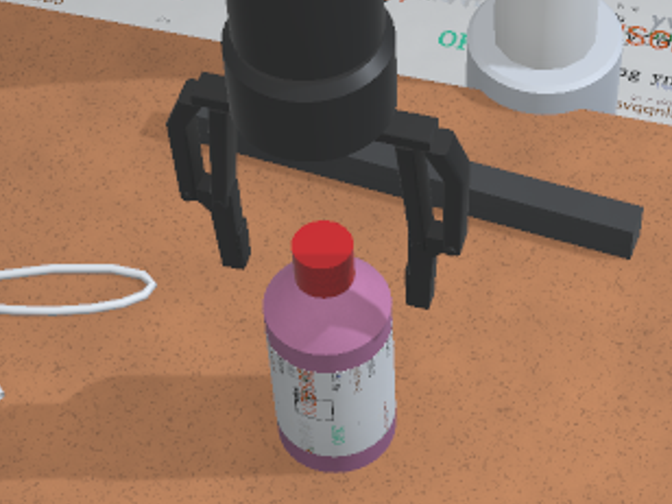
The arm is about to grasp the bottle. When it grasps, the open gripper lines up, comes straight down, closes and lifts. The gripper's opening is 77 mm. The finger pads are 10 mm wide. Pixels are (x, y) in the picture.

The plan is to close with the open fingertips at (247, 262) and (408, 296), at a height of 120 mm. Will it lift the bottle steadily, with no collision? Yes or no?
Yes
